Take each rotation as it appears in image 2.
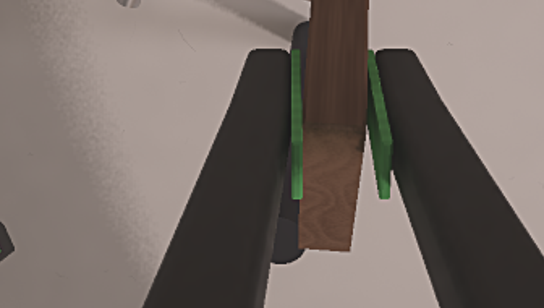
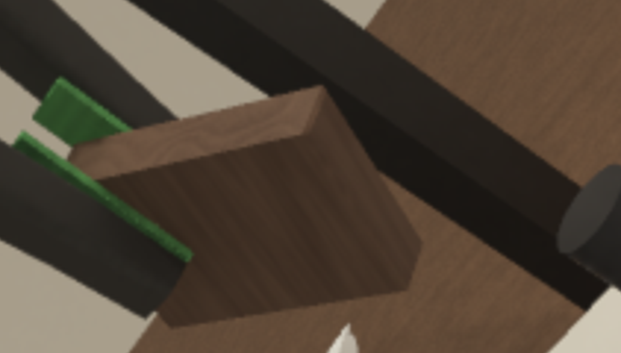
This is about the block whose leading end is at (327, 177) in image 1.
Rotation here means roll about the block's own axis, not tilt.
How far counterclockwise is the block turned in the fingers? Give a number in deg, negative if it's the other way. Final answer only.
5
